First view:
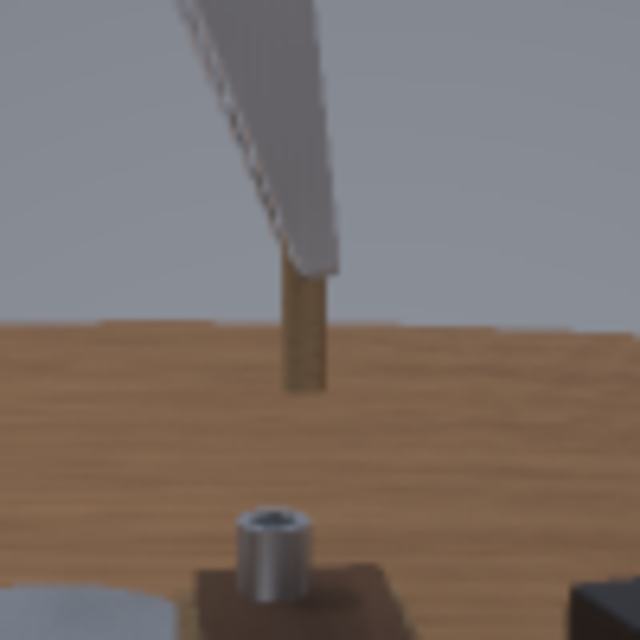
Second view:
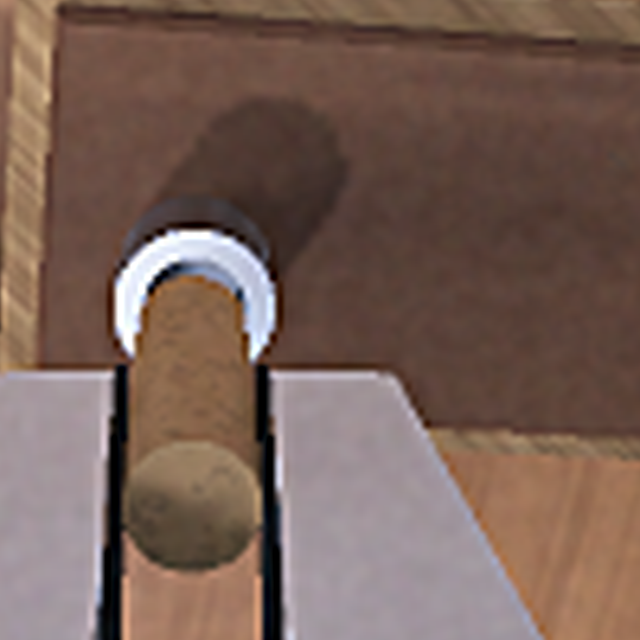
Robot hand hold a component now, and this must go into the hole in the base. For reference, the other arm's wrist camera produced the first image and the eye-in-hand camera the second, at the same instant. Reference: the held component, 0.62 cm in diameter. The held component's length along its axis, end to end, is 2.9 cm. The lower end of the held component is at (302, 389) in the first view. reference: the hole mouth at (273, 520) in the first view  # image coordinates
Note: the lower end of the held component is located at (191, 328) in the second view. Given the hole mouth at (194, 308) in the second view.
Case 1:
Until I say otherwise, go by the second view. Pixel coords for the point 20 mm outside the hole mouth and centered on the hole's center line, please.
(195, 402)
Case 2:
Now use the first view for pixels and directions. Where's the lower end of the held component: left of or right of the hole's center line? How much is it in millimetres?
right, 3.9 mm
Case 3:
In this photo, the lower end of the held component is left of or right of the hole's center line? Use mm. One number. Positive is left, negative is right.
-3.9
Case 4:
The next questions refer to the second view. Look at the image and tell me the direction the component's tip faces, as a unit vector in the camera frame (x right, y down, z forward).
[0.00, -0.16, 0.99]
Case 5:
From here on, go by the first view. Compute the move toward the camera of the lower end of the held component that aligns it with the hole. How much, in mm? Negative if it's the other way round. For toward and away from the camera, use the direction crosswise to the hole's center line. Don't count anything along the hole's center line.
0.8
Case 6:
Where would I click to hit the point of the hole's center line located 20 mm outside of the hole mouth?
(274, 383)
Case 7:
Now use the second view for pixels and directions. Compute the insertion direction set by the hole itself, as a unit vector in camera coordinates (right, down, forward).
[0.00, -0.16, 0.99]
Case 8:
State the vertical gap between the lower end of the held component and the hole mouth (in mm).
19.0 mm
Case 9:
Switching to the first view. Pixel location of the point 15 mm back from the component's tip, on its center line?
(304, 284)
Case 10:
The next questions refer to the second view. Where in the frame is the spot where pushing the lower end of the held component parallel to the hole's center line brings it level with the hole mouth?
(191, 248)
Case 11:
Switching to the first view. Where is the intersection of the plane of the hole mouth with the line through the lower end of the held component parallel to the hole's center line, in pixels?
(301, 518)
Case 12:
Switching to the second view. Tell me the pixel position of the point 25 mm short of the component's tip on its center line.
(191, 479)
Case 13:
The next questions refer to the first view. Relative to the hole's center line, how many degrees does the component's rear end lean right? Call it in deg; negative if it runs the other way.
0
